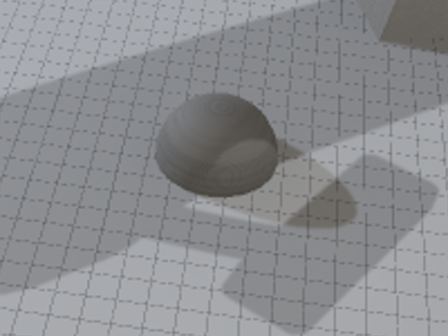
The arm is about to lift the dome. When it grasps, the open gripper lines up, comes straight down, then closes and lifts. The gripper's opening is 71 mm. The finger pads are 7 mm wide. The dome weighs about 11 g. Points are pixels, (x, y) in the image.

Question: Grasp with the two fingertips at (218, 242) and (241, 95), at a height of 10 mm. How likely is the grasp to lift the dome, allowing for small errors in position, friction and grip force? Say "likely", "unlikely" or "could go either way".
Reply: could go either way
